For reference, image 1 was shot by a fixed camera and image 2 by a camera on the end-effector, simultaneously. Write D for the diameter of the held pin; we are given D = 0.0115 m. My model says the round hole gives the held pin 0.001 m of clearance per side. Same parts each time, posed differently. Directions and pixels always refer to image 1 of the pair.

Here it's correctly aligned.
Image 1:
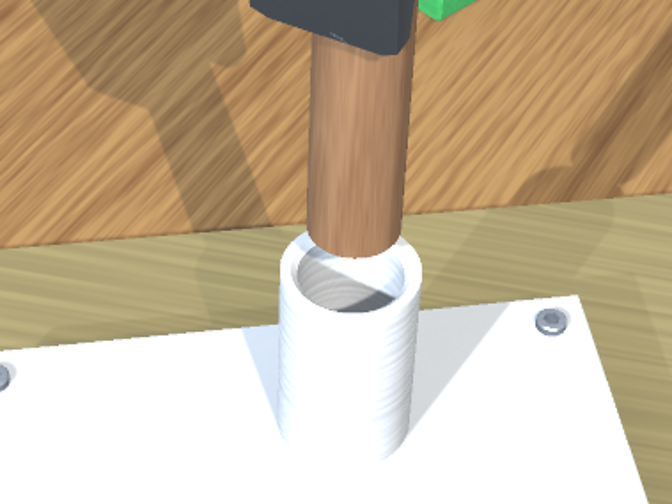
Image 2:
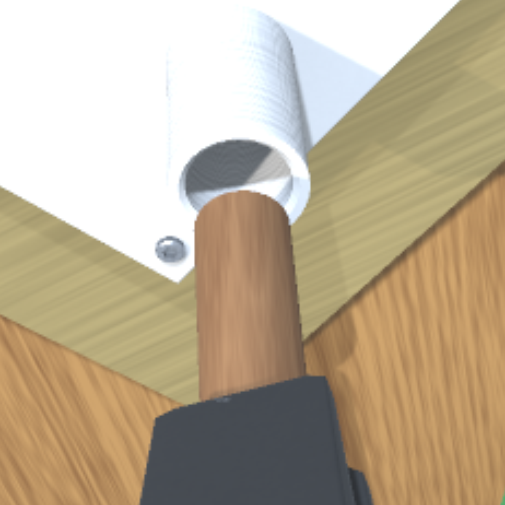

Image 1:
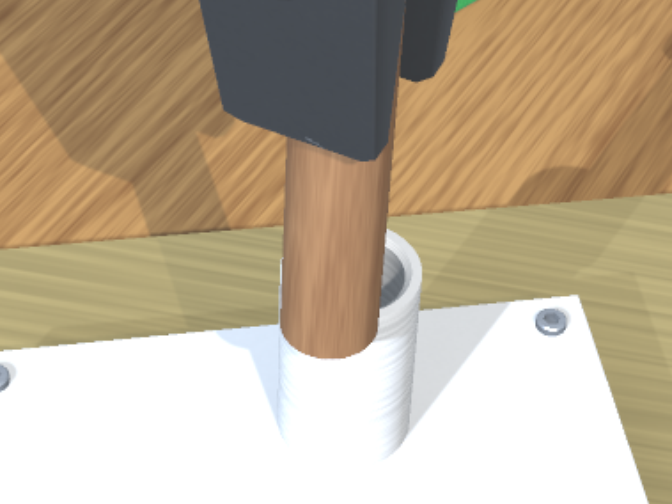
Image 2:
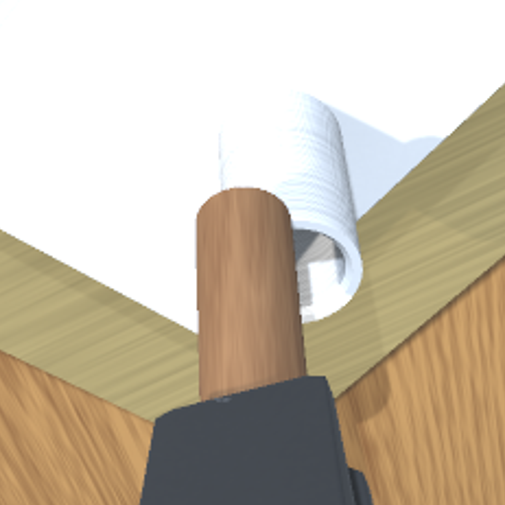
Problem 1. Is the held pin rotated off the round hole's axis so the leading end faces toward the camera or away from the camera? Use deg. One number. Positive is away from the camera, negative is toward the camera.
-0.5

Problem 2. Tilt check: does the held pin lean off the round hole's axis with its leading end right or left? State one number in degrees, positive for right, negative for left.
-0.7
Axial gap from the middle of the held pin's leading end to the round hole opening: 0.3 cm

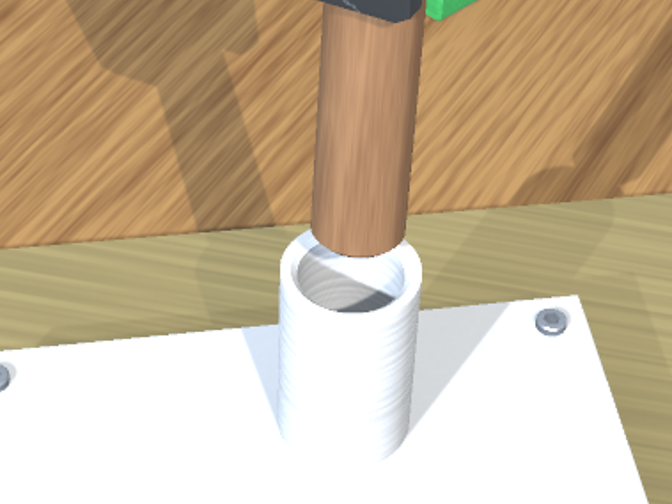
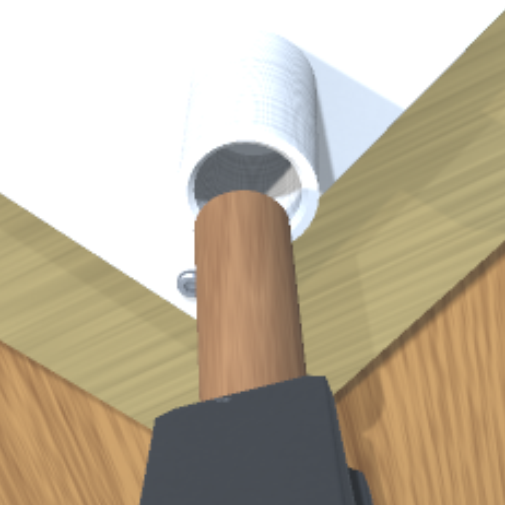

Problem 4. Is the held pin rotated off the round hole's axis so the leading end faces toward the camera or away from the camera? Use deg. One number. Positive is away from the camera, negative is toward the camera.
-8.1

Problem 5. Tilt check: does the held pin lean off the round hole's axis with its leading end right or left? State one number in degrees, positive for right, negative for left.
-0.9
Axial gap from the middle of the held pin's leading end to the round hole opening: 0.6 cm

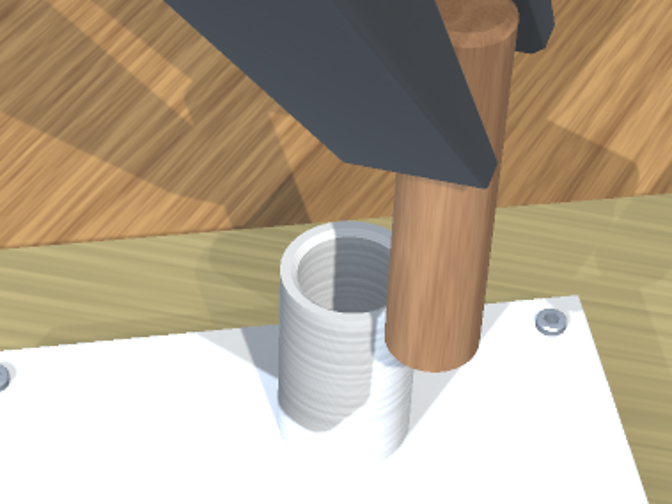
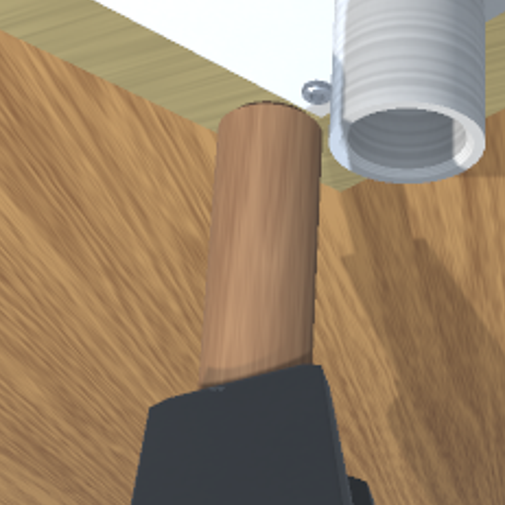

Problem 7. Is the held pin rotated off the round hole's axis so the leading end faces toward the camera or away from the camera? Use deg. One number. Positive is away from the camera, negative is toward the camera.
0.0

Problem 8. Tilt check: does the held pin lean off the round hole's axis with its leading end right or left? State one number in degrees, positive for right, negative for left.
0.0
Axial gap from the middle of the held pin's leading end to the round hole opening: 0.0 cm

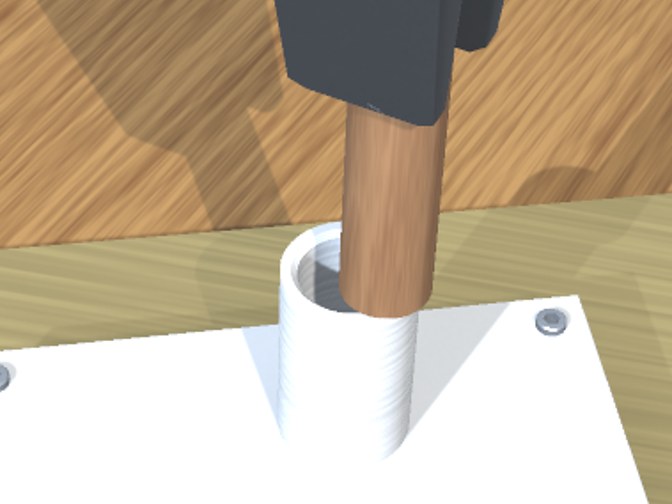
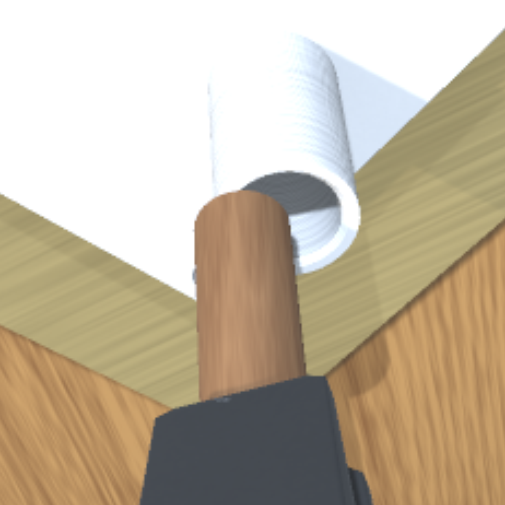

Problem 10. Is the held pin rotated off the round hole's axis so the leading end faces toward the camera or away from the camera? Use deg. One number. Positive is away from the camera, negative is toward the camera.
0.0

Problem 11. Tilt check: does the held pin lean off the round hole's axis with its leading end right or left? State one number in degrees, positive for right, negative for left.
0.0
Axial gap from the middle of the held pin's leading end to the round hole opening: 0.0 cm
